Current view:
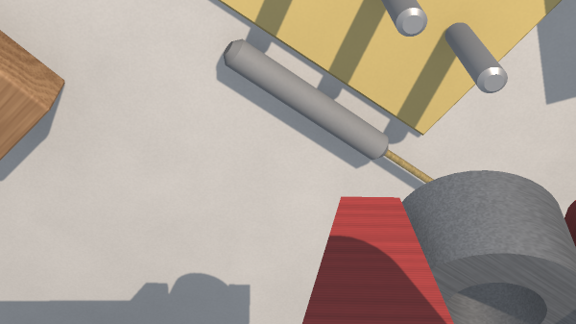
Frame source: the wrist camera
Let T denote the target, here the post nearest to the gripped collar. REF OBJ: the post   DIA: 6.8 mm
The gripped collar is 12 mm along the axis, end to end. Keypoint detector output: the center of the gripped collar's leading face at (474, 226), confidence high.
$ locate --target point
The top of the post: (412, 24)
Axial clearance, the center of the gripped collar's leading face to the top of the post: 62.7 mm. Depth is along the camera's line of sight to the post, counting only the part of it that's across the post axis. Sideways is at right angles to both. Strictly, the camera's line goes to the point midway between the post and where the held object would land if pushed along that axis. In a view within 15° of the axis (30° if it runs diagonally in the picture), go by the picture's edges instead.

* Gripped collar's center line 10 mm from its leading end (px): (490, 297)
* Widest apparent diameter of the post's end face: 21 px
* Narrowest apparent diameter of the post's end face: 18 px
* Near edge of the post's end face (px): (408, 16)
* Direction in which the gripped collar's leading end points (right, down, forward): [0.14, -0.59, 0.80]
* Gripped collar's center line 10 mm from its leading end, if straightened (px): (504, 289)
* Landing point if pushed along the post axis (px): (378, 24)
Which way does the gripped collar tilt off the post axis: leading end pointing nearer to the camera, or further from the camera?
Nearer
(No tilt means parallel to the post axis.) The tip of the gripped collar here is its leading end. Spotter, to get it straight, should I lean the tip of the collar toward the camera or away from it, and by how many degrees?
Away from the camera, 4°
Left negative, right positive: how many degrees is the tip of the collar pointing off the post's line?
10°
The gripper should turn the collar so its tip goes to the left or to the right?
So the tip goes to the left.
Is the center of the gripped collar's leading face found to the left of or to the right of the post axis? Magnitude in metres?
0.0063 m left
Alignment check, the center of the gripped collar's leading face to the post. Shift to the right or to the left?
Right
